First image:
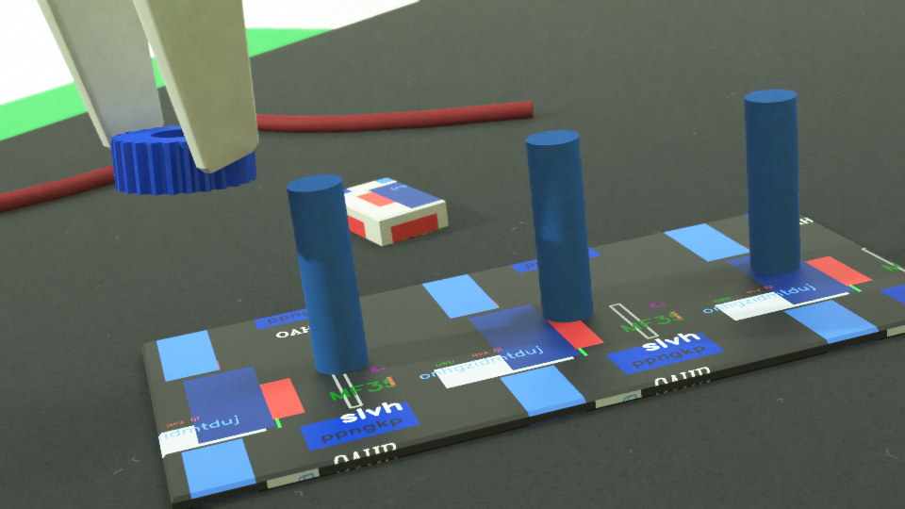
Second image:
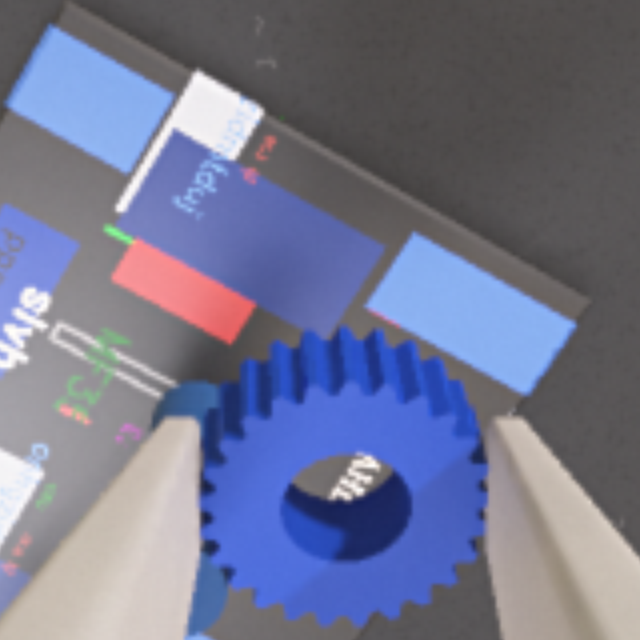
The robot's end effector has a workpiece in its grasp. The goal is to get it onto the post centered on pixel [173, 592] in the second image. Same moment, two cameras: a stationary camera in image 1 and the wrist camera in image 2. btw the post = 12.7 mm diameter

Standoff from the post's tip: 4.0 mm
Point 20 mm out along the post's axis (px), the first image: (301, 97)
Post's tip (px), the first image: (314, 183)
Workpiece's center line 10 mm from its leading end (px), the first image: (182, 138)
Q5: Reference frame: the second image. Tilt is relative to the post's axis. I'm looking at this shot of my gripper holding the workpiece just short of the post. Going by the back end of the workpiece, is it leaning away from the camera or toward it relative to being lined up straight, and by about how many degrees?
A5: Away from the camera, 7°
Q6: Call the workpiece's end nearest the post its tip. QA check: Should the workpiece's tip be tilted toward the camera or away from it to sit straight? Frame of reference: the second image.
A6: The tip should be tilted 7° away from the camera.
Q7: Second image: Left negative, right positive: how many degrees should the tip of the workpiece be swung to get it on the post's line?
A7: 2°
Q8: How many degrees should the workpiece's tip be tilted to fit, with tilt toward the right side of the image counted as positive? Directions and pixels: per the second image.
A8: 2°
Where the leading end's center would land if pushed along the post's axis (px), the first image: (190, 199)
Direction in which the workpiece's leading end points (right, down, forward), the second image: [-0.06, -0.40, 0.91]
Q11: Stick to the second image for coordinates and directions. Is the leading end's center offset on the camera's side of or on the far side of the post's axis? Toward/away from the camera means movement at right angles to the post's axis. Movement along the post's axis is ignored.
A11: Camera's side
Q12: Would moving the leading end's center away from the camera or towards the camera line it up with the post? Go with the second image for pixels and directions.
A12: Away
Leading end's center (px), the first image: (186, 182)
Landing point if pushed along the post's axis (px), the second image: (338, 431)
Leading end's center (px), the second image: (339, 447)
